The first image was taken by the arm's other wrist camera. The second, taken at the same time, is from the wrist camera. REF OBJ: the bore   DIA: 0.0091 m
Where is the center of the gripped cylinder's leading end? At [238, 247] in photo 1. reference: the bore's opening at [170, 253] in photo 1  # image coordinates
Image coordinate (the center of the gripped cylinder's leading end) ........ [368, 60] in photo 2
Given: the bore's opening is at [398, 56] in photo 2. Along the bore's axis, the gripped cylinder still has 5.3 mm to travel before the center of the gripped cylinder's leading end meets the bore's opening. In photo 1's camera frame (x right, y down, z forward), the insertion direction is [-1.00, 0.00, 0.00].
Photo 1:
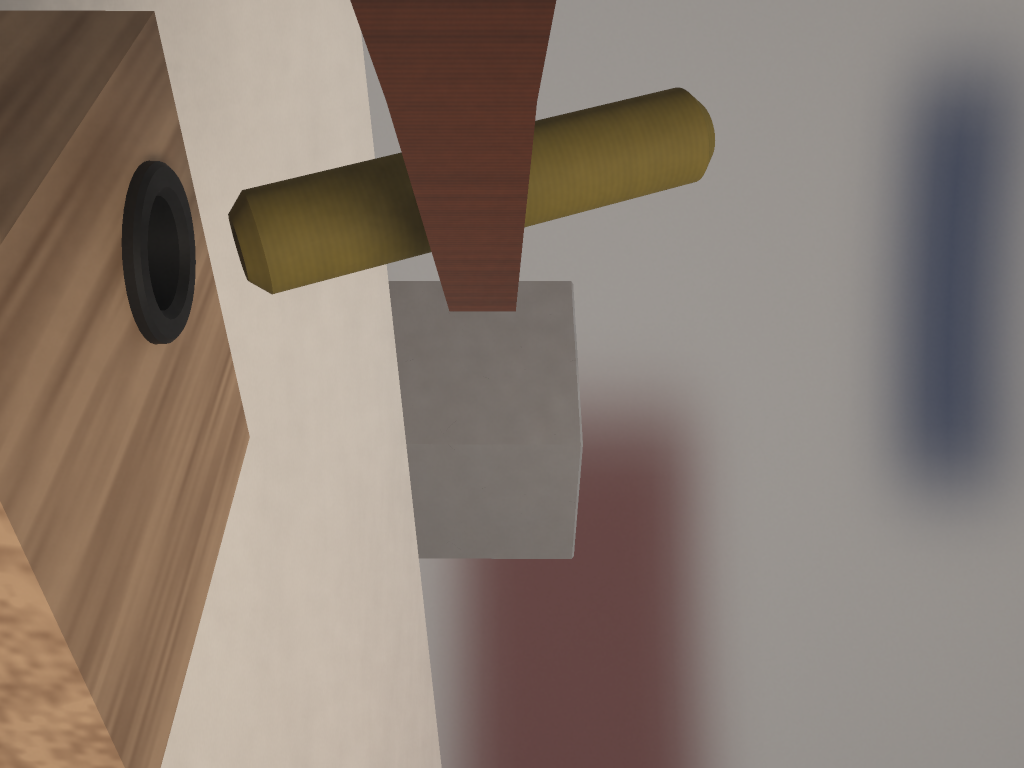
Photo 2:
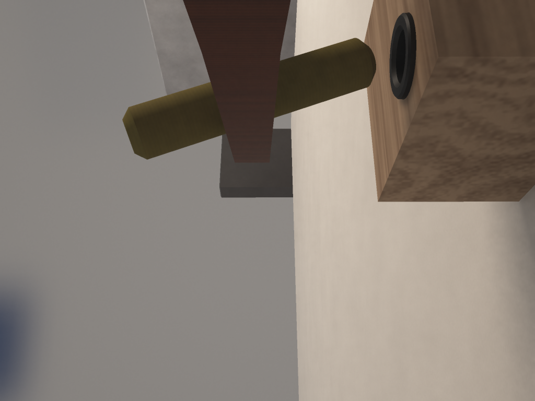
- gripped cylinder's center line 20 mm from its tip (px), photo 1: [470, 189]
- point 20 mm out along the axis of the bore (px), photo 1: [420, 254]
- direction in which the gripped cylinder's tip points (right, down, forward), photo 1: [-0.92, 0.28, -0.27]
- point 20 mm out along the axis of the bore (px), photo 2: [282, 57]
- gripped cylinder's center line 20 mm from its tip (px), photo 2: [260, 94]
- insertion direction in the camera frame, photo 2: [1.00, 0.00, 0.00]
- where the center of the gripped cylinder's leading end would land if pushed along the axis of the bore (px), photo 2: [398, 60]
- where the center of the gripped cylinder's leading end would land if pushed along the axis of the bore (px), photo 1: [172, 247]
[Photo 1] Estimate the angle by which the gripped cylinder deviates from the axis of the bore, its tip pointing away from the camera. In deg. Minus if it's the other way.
-18
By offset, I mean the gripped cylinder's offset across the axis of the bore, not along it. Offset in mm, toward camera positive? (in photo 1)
-0.7 mm
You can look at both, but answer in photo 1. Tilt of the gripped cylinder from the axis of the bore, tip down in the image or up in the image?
down
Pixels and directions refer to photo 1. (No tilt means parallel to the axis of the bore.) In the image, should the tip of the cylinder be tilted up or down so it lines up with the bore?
up
